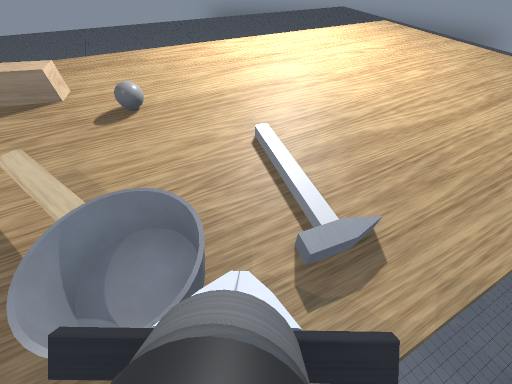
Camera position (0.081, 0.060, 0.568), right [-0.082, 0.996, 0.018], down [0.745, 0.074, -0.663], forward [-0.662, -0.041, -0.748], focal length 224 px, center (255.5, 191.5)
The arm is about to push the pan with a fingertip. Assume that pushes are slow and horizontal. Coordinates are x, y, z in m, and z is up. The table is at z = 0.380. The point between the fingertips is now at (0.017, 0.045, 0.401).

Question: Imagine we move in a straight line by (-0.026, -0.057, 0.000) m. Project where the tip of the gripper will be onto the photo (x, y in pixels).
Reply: (176, 236)

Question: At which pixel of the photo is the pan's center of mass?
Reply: (125, 262)

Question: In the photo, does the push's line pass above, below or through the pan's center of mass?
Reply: Above it

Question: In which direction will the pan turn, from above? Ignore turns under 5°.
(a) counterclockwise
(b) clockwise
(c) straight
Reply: a
